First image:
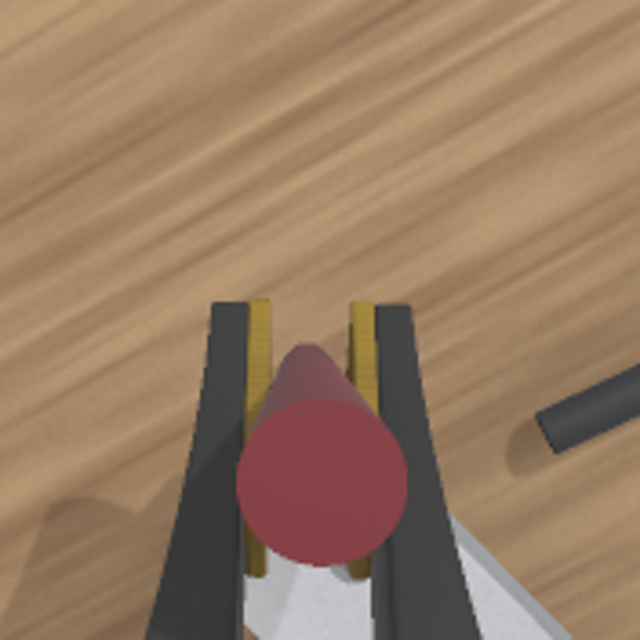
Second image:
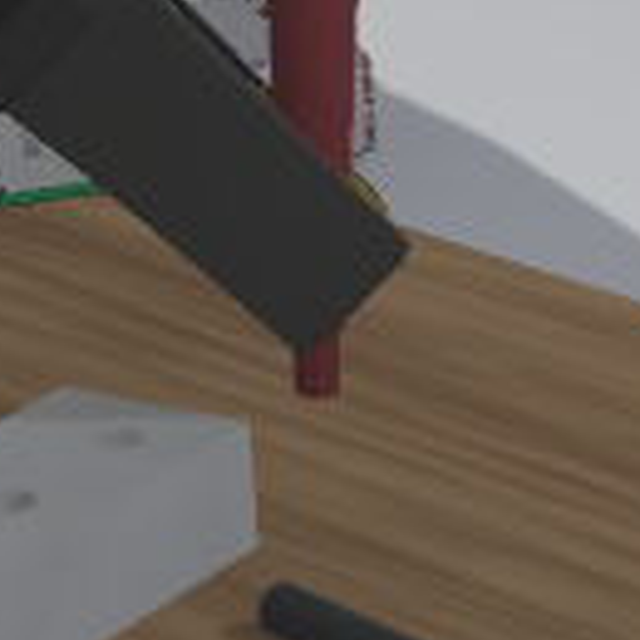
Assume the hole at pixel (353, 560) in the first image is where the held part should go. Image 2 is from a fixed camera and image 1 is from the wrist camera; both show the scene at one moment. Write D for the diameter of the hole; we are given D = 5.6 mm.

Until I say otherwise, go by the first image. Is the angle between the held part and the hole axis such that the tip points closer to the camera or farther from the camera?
Farther
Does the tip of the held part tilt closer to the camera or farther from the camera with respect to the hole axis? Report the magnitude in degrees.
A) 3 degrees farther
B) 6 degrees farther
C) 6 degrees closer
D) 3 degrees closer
A
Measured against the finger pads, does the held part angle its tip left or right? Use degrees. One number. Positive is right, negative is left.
0
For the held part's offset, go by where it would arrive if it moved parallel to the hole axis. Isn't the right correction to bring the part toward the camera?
No
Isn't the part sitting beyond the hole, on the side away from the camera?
No
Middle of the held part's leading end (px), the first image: [306, 364]
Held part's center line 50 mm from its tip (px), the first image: [319, 462]
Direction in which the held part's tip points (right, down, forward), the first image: [0.03, -0.12, 0.99]
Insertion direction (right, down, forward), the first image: [0.03, -0.17, 0.99]
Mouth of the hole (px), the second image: [116, 439]
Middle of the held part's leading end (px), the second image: [317, 390]
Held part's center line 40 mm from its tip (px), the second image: [312, 29]
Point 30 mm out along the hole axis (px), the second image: [93, 167]
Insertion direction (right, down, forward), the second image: [0.06, 0.94, 0.35]
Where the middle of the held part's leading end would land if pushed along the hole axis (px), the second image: [317, 393]
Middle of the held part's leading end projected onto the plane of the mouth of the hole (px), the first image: [306, 364]
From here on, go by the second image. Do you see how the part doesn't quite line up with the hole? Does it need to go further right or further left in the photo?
It needs to go further left.
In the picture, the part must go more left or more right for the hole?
More left
